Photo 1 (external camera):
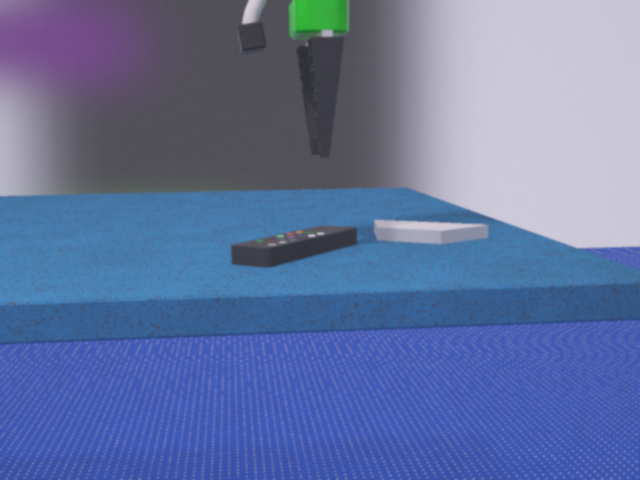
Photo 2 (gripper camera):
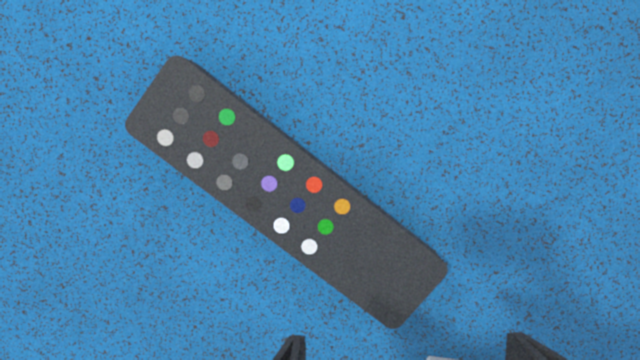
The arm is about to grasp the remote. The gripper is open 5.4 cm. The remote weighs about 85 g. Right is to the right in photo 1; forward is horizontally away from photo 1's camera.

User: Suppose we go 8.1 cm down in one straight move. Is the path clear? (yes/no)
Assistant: no
